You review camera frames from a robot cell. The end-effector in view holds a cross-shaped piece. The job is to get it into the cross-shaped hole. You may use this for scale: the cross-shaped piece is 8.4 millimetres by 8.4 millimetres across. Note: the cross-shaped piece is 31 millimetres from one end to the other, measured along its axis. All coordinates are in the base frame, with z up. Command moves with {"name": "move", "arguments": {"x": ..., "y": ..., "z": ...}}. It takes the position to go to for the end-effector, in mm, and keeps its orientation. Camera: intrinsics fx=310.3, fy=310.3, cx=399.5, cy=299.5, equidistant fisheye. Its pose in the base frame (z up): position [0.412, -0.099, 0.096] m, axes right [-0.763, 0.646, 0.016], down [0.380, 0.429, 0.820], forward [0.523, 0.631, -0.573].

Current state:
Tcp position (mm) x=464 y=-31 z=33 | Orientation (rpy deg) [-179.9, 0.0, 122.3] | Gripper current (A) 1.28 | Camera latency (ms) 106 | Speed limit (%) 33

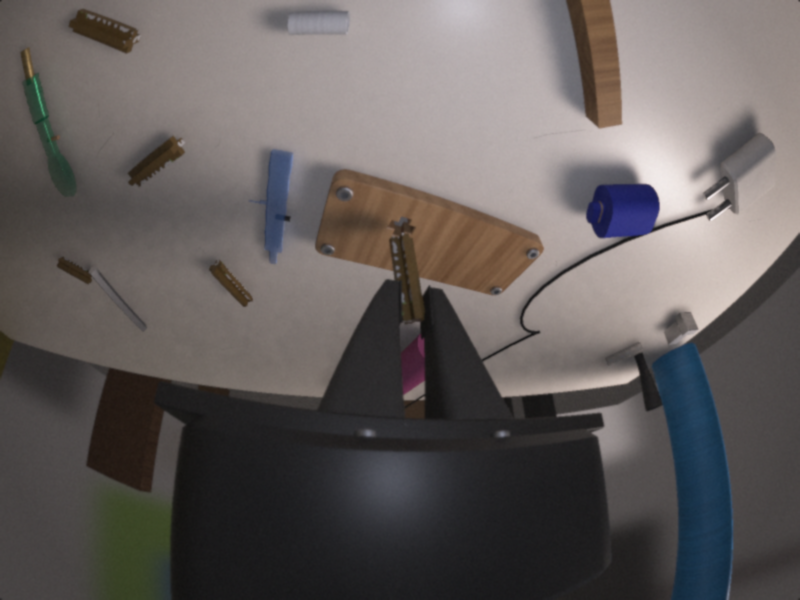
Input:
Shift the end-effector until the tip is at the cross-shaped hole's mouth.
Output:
{"name": "move", "arguments": {"x": 464, "y": -30, "z": 26}}
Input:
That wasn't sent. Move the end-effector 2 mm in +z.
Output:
{"name": "move", "arguments": {"x": 464, "y": -31, "z": 35}}
